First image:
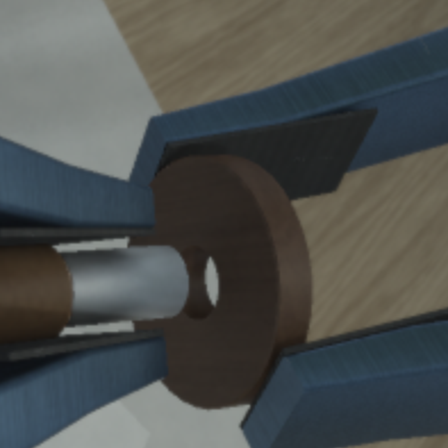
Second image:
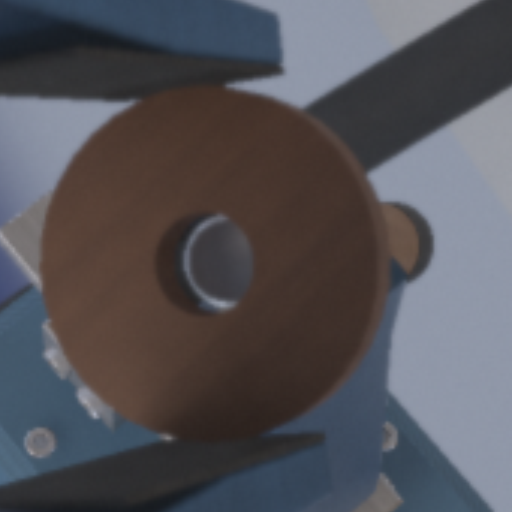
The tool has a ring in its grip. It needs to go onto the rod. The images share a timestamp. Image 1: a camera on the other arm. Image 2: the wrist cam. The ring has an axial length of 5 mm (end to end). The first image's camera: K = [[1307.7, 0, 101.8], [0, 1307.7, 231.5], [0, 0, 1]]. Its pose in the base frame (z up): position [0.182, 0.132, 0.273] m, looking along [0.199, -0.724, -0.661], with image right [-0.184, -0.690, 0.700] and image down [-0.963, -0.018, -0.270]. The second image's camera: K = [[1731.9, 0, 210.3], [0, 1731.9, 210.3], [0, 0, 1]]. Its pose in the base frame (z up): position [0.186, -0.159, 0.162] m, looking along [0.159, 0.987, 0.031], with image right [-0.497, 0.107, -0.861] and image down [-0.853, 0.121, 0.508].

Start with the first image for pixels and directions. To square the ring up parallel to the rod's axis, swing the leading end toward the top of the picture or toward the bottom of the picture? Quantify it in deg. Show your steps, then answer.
Leading end at (195, 282)
10 mm back along its center line: (255, 277)
If it were straight, that would be at (255, 277)
The difference has a component of 0.0 px toward the bottom of the picture
At about 7.57 px/mm, that's 0.0 / 7.57 = 0.0 mm
Its rear end leans asin(0.0 / 10) = 0° that way
Answer: 0°
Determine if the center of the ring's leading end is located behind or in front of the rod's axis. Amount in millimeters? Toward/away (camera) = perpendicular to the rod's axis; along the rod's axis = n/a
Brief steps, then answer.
The first image: leading end at (195, 282), rod at (169, 280)
The second image: leading end at (221, 262), rod at (227, 261)
Let g be the gap along the axis, d the offset away from the first image's camera, and s the offset downward in the first image
s ≈ 0.5 mm
In the first image it looks 3.2 mm out along the axis: 0.81 g - 0.58 d = 3.2
In the second image it looks 0.0 mm across the axis (down is positive): -0.59 d + 0.81 s = 0.0
Solving: g = 4.4 mm, d = 0.7 mm
Answer: behind, 0.7 mm
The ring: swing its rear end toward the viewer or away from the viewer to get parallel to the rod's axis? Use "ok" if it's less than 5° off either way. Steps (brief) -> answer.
Leading end at (195, 282)
10 mm back along its center line: (255, 277)
If it were straight, that would be at (255, 277)
The difference has a component of 0.2 px toward the viewer
At about 4.84 px/mm, that's 0.2 / 4.84 = 0.0 mm
Its rear end leans asin(0.0 / 10) = 0° that way
Answer: ok
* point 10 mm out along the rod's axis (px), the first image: (232, 275)
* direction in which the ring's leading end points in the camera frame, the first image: [-0.84, 0.05, -0.54]
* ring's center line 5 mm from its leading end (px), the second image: (204, 264)
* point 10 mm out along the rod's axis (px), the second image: (194, 264)
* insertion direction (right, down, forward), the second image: [0.31, 0.00, 0.95]
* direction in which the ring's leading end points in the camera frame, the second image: [0.31, -0.01, 0.95]
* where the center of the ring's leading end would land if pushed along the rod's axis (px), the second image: (235, 260)
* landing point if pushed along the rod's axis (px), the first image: (167, 285)
